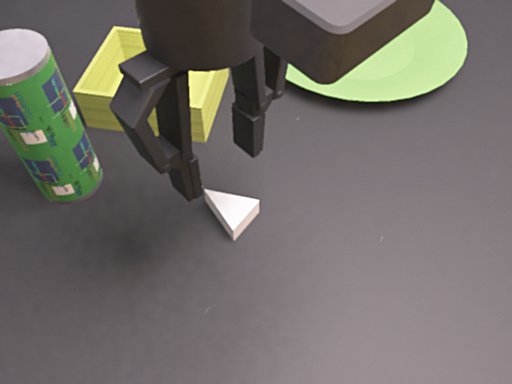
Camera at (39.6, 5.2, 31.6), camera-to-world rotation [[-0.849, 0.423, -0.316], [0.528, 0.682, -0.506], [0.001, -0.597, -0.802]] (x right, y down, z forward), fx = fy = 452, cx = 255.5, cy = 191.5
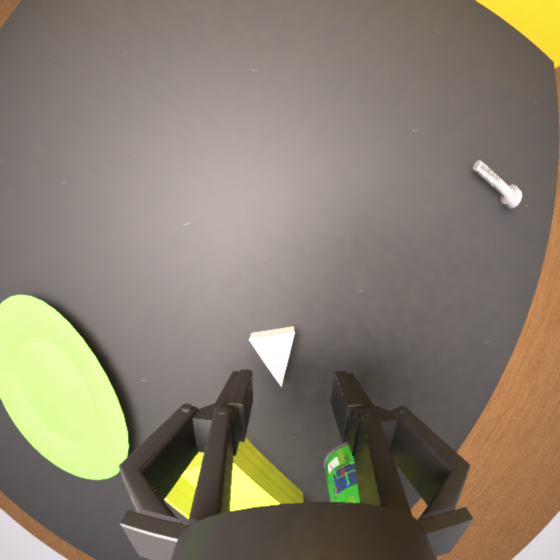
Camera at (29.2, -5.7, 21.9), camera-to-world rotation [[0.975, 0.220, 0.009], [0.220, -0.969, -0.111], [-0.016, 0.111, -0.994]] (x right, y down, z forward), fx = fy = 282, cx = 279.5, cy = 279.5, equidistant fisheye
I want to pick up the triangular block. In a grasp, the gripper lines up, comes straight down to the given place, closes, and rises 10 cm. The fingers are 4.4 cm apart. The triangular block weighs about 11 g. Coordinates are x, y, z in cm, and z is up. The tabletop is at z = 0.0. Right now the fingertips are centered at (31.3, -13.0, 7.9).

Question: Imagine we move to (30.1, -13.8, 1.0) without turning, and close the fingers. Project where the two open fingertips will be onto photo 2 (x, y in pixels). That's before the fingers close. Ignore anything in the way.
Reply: (245, 351) and (301, 353)

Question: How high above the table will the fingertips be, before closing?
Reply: 1.0 cm

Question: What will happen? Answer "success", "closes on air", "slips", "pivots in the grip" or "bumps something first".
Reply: success

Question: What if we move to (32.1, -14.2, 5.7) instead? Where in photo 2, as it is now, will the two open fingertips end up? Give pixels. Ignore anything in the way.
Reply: (265, 389) and (333, 390)

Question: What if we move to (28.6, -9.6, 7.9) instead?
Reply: (214, 319) and (299, 322)

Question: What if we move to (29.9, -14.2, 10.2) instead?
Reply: (215, 421) and (304, 425)

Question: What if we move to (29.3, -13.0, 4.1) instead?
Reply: (229, 354) and (294, 356)

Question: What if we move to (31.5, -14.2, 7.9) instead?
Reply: (252, 405) and (329, 406)

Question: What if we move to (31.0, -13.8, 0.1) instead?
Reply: (257, 350) and (311, 351)

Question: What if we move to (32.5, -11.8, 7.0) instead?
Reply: (280, 366) and (355, 366)

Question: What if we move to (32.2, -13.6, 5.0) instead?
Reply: (270, 377) and (336, 377)
